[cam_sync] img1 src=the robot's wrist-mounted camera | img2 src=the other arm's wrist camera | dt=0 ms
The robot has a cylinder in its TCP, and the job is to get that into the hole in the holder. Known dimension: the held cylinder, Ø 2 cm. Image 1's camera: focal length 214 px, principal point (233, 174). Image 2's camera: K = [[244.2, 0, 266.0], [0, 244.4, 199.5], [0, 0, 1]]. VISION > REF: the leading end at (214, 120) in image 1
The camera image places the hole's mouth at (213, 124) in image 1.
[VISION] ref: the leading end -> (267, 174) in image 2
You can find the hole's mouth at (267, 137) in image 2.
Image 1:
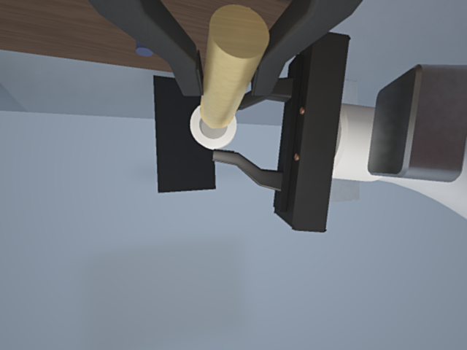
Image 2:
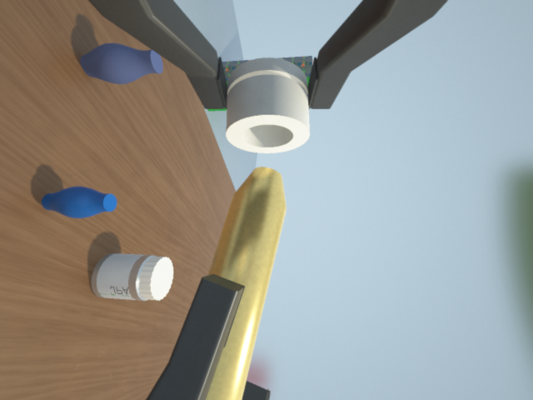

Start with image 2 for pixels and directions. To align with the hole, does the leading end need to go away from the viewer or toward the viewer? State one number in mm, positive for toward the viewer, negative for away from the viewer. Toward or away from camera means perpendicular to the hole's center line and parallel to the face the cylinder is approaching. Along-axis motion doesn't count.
-1.8
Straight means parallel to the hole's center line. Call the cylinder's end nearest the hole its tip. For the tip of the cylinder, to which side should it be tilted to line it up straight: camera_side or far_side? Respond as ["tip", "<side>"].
["tip", "camera_side"]
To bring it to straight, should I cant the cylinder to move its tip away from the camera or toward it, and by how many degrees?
Tip toward the camera, 9°
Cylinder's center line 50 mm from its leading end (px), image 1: (228, 70)
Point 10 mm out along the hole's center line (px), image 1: (212, 122)
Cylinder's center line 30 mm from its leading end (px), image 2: (246, 251)
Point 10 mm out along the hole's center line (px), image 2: (268, 160)
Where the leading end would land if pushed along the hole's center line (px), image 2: (267, 135)
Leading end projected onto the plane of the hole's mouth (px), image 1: (215, 124)
